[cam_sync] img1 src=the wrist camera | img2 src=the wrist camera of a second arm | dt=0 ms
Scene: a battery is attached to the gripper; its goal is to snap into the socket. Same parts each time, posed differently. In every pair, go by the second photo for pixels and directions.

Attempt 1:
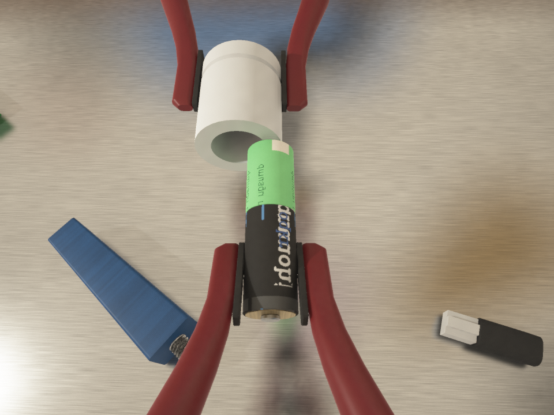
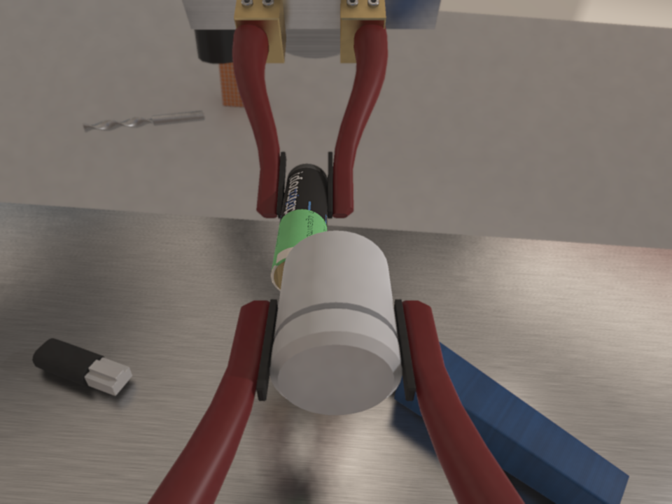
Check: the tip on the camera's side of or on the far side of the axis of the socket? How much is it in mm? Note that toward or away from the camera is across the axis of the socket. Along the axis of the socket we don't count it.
2.6 mm to the far side
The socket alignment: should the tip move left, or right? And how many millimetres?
9.7 mm right
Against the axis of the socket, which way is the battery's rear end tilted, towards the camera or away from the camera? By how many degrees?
0 deg
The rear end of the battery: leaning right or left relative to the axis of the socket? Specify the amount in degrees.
0 deg
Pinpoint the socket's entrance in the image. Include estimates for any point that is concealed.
(336, 272)

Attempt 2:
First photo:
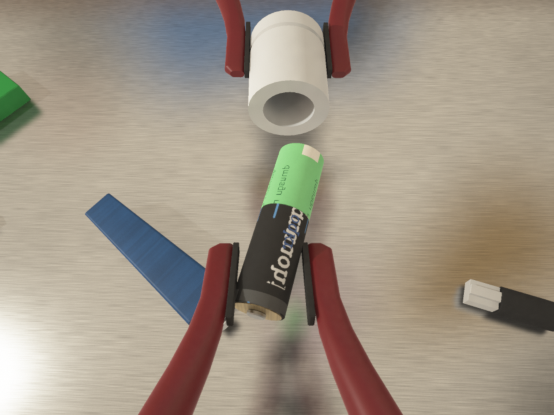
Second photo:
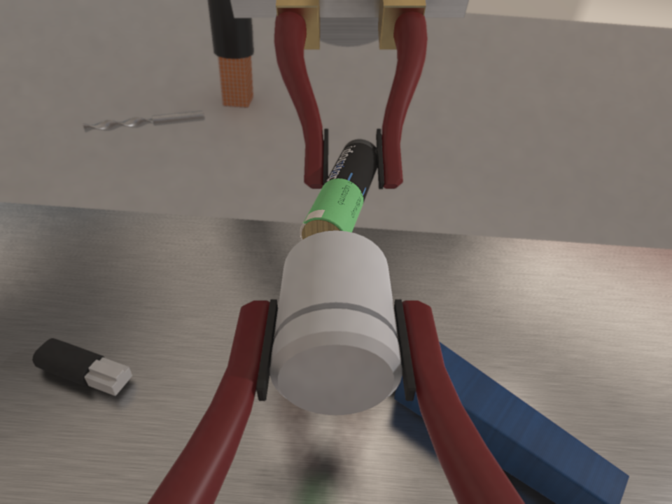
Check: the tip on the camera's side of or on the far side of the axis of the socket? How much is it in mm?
1.9 mm to the far side
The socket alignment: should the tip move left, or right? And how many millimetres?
3.8 mm right
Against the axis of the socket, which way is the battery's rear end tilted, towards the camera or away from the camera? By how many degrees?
2 deg towards
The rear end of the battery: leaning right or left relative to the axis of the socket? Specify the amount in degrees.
15 deg right
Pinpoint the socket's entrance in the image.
(336, 272)

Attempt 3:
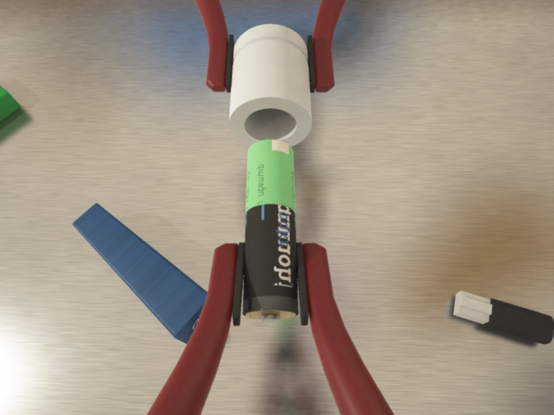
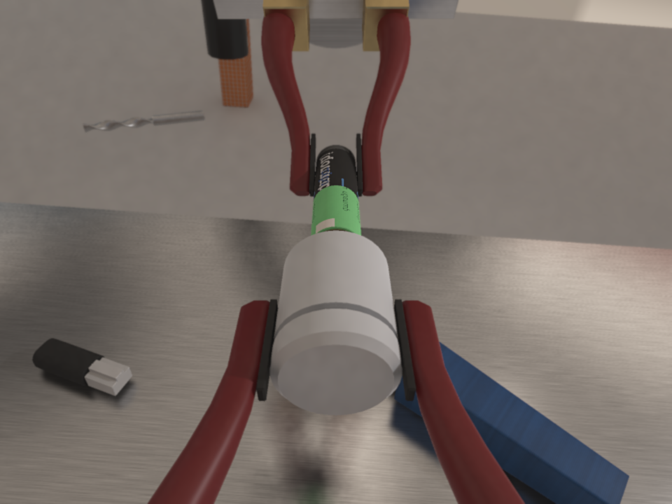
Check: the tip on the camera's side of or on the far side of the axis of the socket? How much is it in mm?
0.0 mm
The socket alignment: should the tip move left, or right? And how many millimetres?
0.0 mm
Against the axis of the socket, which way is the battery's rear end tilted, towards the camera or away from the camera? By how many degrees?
0 deg
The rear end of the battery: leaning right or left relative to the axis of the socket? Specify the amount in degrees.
0 deg
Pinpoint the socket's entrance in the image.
(336, 272)

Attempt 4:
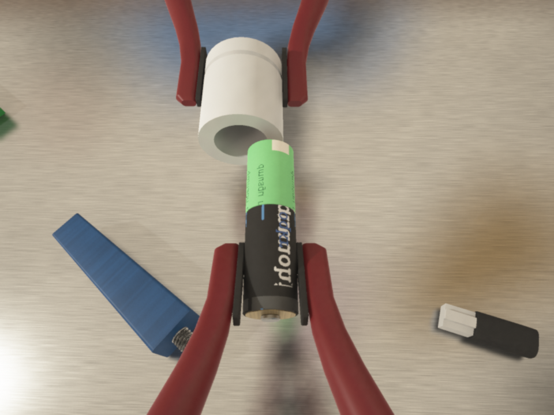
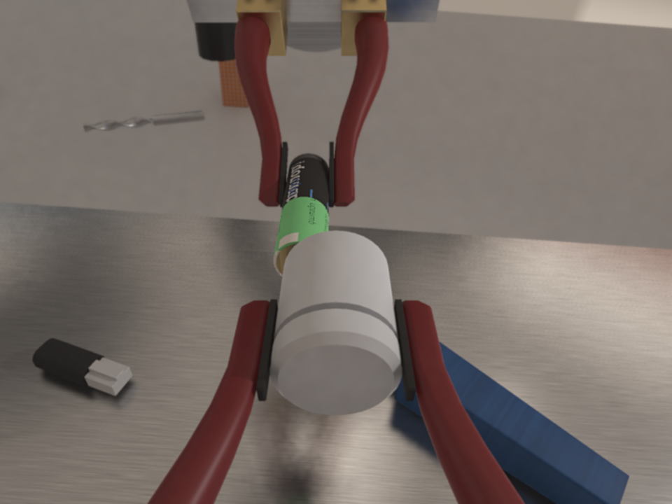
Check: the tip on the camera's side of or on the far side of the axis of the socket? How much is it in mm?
0.6 mm to the far side
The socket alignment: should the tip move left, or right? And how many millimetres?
9.4 mm right
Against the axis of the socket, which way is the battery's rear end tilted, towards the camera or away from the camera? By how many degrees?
0 deg
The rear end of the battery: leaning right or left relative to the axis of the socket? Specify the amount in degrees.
0 deg
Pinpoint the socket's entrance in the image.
(336, 272)

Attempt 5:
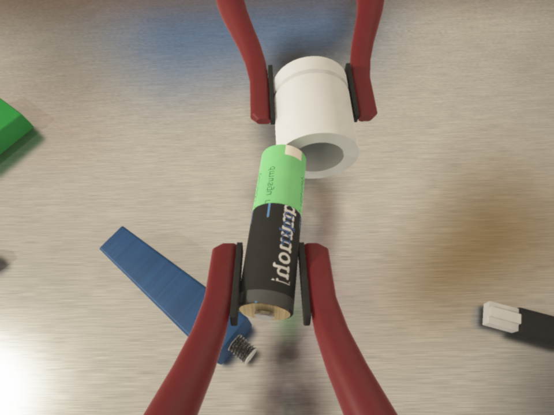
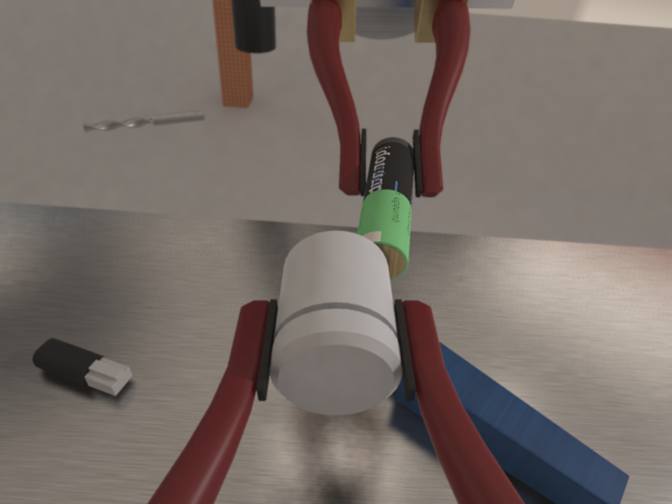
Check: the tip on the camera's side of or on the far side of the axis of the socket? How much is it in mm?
1.4 mm to the camera's side
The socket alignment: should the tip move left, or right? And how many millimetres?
11.4 mm left
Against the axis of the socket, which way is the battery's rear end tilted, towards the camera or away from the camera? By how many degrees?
6 deg towards
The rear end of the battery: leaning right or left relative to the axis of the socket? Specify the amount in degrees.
9 deg right
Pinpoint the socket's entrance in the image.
(336, 272)
